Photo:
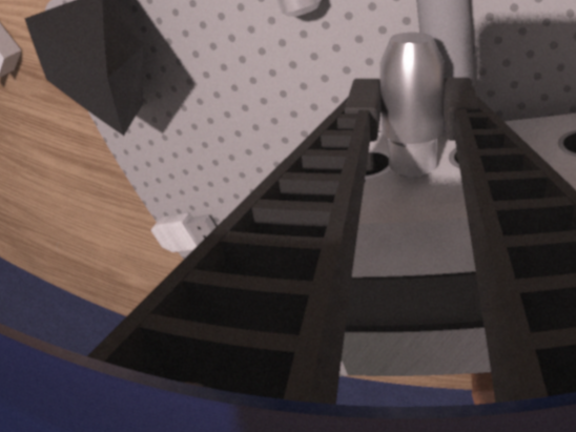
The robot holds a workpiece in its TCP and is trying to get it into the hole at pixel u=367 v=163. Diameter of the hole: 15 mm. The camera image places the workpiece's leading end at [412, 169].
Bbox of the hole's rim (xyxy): [344, 152, 390, 176]
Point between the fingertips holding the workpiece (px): [412, 92]
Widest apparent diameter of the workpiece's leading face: 33 px
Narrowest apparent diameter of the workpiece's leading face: 17 px
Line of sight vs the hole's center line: 59°
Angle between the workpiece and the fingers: 90°
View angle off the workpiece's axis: 58°
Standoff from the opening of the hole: 0.7 mm
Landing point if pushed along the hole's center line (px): [413, 171]
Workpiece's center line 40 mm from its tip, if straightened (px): [395, 46]

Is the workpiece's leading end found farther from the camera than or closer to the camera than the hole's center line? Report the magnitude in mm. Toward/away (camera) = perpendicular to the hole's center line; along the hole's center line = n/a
Closer, 9.0 mm

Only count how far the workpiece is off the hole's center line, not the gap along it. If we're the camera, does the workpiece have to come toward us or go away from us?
away from us

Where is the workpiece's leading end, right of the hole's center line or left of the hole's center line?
Right

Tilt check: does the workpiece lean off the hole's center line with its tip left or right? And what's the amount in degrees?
Left, 6°
